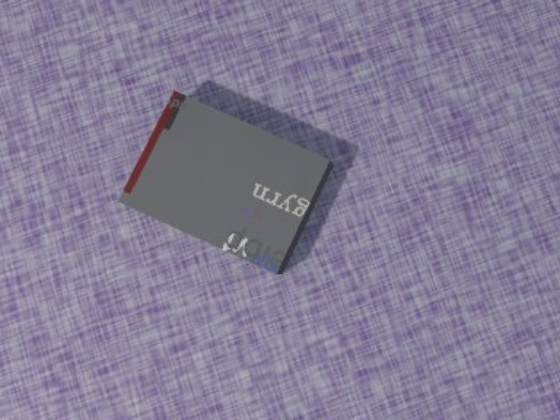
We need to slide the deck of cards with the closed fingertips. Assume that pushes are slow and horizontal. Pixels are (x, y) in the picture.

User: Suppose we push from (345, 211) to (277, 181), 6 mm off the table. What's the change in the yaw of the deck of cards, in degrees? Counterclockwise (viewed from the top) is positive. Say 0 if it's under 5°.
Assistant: 18
